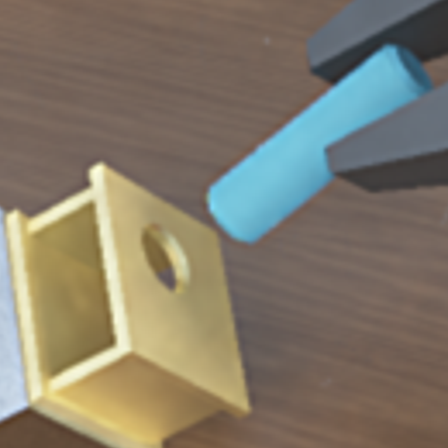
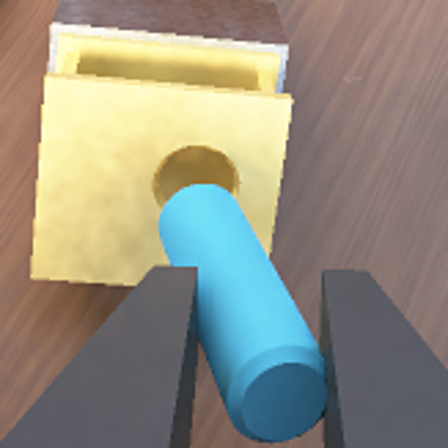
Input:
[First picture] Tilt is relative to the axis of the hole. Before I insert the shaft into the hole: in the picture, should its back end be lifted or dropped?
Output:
Dropped

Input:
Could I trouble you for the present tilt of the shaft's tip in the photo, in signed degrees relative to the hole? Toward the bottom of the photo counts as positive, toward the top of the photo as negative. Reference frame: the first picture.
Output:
+10°

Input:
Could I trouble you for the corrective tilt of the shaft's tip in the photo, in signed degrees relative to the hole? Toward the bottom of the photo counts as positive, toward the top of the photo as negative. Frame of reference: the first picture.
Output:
-10°

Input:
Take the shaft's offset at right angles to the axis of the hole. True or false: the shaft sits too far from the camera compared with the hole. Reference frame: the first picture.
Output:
False

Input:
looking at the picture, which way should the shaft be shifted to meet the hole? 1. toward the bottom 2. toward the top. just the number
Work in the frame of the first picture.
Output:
1

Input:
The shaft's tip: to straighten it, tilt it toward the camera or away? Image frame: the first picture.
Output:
Away, by 4°.

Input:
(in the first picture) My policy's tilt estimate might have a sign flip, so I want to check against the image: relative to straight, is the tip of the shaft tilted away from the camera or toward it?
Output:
The tip is tilted toward the camera.

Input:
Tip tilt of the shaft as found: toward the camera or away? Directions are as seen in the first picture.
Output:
As found, the tip is tilted 4° toward the camera.
